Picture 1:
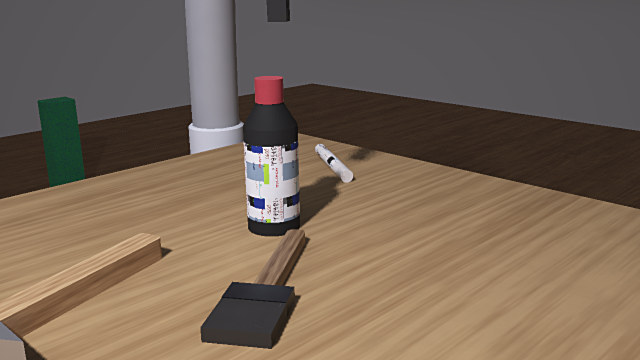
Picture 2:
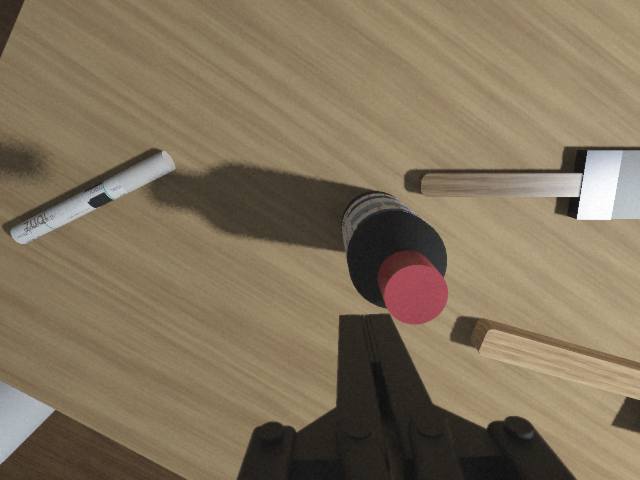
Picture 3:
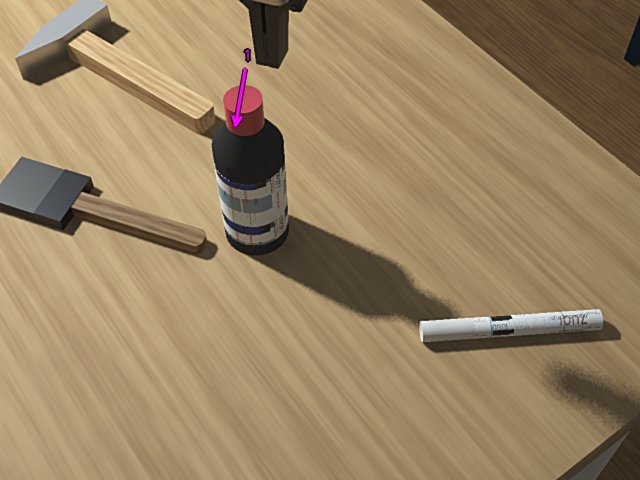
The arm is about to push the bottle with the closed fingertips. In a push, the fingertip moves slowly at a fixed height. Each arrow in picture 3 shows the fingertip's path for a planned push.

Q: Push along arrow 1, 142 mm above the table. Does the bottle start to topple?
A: Yes.
